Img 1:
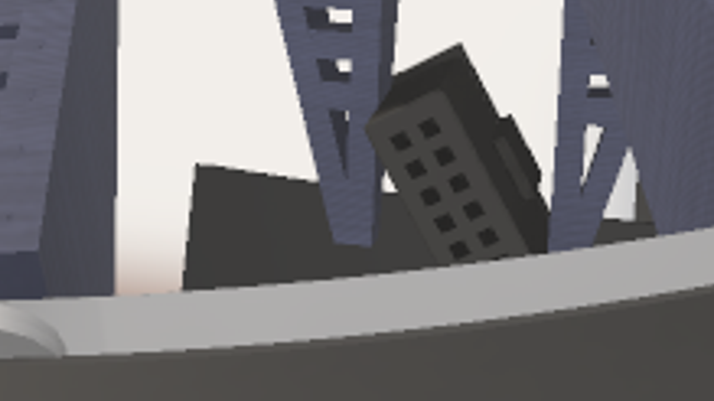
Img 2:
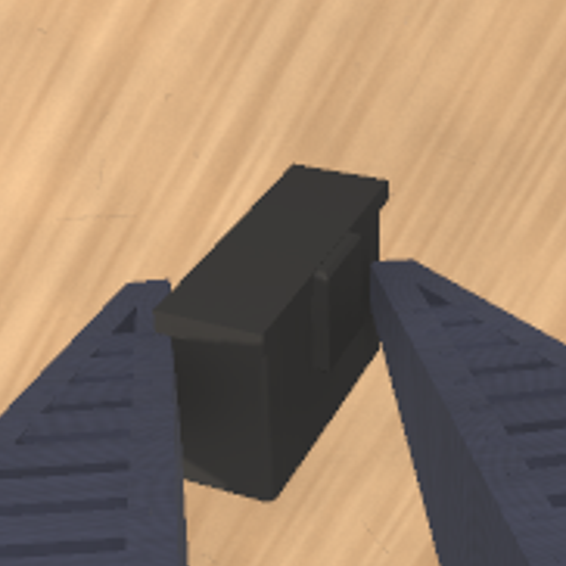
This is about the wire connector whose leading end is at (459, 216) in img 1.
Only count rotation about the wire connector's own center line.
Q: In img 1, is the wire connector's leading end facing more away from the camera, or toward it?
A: toward

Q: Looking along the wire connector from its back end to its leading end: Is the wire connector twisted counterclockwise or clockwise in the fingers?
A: clockwise

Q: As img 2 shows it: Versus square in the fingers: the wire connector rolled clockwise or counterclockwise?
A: clockwise

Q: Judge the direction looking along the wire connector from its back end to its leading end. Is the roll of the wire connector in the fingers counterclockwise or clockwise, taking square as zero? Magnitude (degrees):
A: clockwise, 30°
